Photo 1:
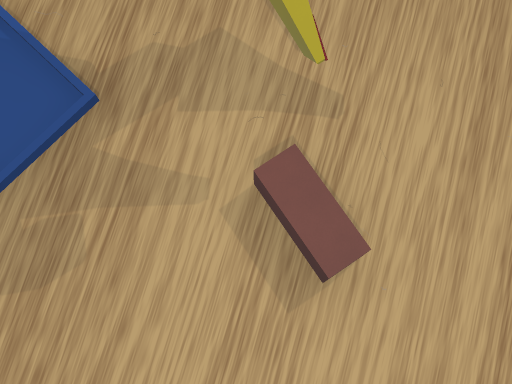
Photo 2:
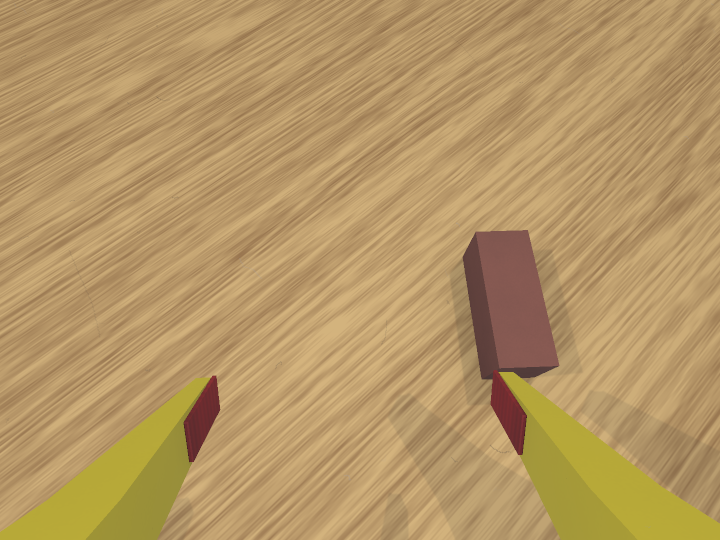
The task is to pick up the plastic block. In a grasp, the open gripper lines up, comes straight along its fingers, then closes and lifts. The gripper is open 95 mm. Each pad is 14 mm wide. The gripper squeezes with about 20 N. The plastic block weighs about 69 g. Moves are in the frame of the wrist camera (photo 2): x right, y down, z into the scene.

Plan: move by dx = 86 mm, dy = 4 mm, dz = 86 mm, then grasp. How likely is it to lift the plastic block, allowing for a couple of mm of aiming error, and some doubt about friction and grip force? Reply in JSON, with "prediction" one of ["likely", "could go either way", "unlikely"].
{"prediction": "likely"}
